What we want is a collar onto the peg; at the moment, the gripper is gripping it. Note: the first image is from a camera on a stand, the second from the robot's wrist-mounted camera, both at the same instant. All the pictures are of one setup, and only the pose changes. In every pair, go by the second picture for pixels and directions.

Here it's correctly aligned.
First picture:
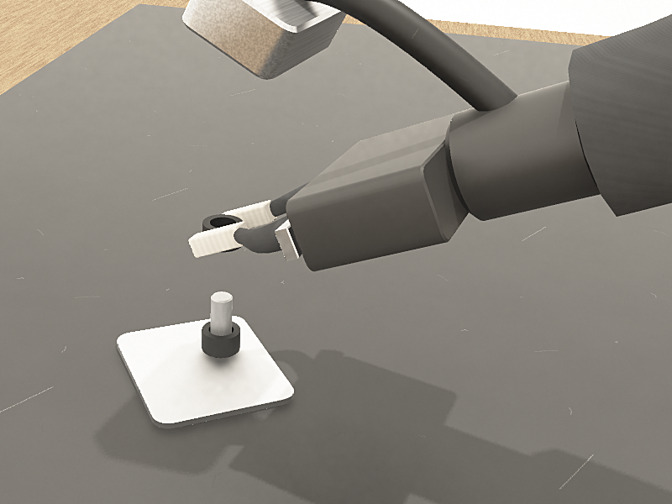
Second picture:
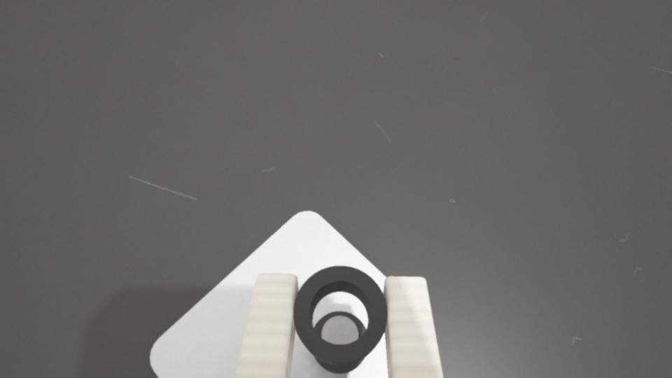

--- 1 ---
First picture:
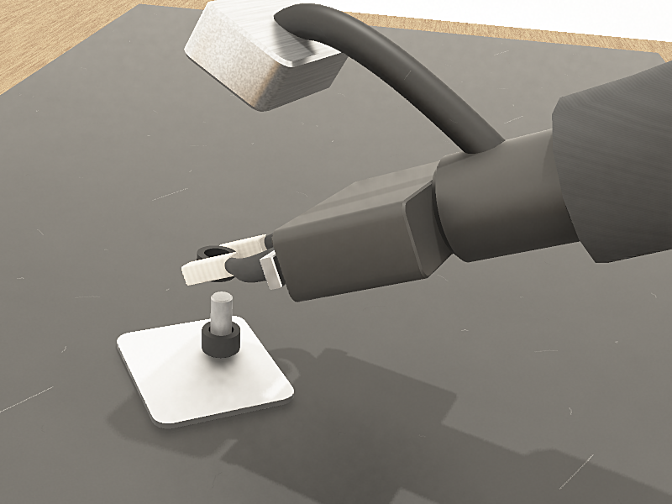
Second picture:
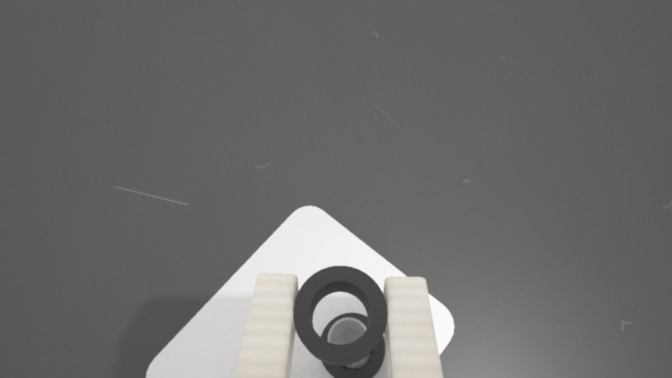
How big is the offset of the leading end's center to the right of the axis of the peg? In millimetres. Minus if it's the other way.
-1
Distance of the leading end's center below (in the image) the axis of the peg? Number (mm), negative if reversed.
-3
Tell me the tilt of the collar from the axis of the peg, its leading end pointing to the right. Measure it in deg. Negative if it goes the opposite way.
-4
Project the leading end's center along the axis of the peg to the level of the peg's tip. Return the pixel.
[343, 327]

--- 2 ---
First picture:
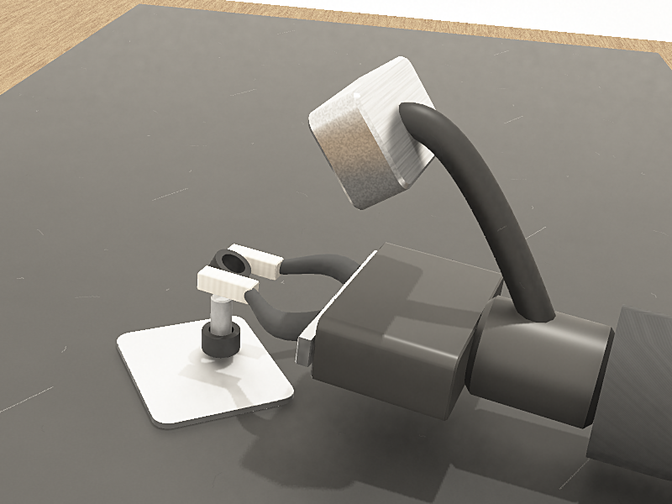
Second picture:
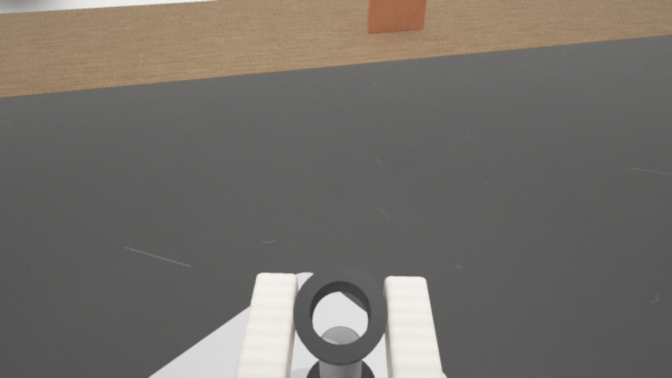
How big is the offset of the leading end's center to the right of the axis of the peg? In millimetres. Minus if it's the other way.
0
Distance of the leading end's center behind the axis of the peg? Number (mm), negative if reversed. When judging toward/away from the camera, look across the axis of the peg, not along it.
-1
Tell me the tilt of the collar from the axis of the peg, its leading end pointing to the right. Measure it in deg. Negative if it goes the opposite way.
0
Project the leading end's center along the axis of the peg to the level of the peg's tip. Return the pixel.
[340, 345]

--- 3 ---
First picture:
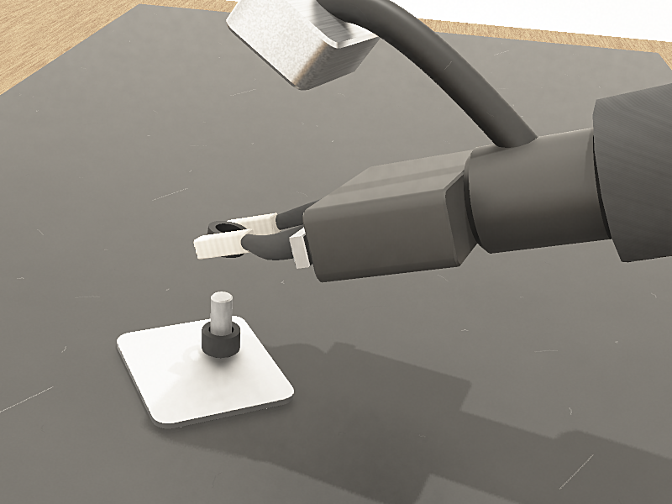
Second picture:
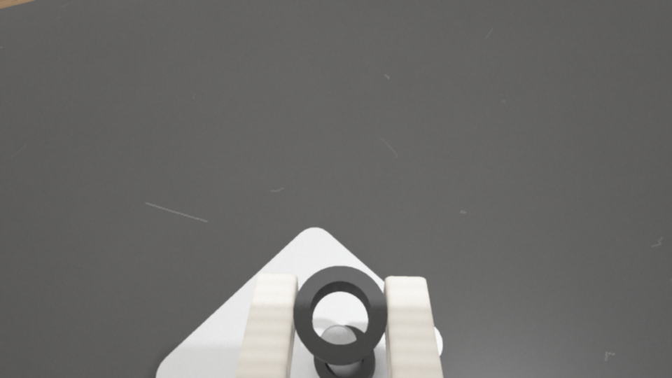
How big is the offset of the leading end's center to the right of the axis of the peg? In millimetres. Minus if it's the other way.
3
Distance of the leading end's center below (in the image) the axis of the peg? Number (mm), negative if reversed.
0
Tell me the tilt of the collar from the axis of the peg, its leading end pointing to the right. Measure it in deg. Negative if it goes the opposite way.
-6
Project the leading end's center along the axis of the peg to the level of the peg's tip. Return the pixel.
[348, 342]

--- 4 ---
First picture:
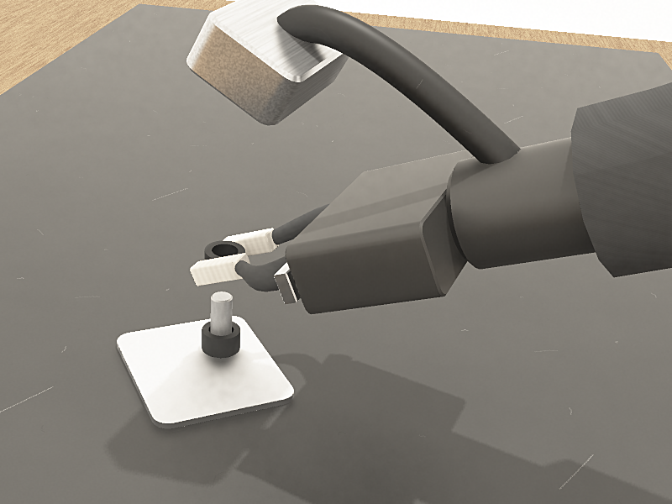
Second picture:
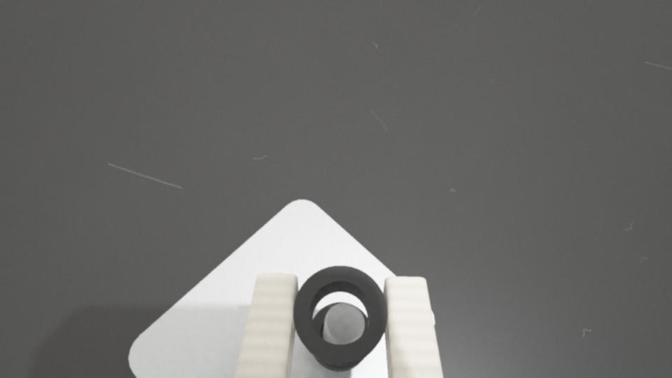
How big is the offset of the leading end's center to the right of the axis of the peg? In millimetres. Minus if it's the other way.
-2
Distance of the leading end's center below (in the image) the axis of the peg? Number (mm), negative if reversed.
2
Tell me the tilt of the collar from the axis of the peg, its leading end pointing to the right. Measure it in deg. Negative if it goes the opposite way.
3
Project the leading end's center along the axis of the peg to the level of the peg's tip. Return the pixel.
[337, 331]
